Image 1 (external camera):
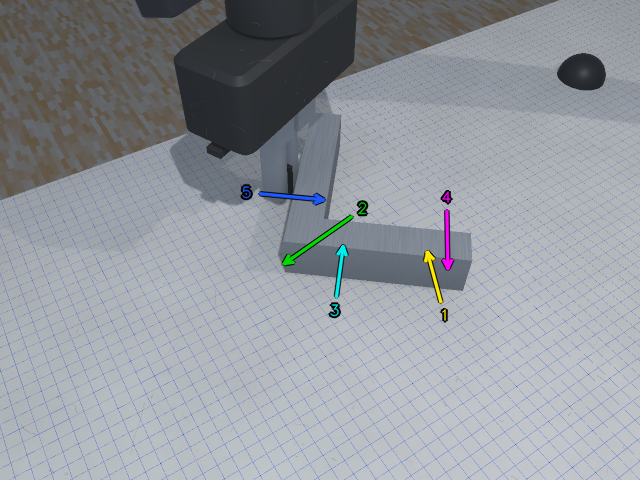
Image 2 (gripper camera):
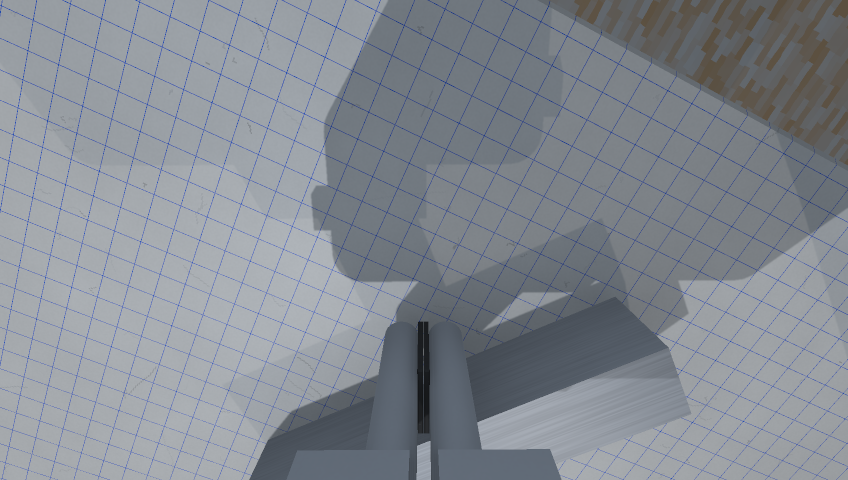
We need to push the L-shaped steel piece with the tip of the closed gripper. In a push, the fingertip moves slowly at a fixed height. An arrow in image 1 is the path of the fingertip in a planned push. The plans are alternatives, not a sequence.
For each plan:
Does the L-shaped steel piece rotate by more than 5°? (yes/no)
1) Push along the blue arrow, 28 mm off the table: no
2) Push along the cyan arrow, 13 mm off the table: no
